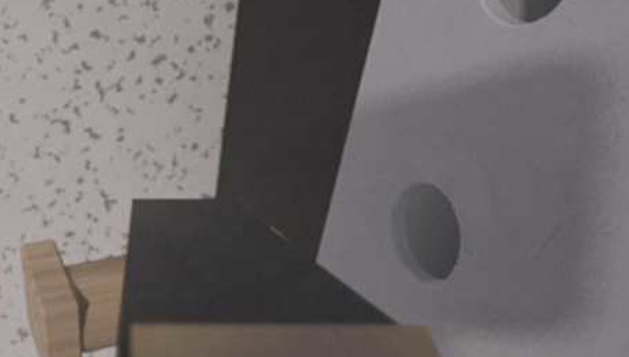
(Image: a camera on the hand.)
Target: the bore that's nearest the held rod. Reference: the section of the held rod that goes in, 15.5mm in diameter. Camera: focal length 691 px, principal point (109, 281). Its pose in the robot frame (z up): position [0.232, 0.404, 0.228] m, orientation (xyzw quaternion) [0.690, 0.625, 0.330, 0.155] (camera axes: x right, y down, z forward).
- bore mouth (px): (423, 233)
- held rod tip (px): (284, 267)
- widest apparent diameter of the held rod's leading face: 62 px
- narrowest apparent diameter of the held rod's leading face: 29 px
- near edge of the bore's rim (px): (457, 226)
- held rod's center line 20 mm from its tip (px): (183, 287)
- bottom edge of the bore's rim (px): (432, 282)
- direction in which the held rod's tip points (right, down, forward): [0.96, -0.19, 0.21]
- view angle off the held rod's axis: 63°
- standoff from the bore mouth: 29.0 mm
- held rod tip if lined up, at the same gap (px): (285, 257)
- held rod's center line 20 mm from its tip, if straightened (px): (182, 285)
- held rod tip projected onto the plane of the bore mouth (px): (421, 242)

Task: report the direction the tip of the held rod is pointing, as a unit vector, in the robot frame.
[0.00, 1.00, -0.02]

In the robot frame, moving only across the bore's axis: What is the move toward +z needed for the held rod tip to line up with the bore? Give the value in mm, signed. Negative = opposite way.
-0.4

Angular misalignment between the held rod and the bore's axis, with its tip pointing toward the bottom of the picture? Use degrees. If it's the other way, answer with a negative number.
-1

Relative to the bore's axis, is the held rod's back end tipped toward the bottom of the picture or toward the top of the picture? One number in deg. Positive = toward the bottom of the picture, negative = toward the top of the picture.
+1

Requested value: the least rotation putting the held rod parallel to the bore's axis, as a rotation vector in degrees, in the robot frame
[1, 0, 0]

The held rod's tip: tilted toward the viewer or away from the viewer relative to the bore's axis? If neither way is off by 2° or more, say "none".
none

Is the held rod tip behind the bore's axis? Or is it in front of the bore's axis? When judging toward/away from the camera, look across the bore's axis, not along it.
behind

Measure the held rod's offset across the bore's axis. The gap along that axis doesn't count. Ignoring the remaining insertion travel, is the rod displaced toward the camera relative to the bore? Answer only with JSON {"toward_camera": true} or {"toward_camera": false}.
{"toward_camera": false}
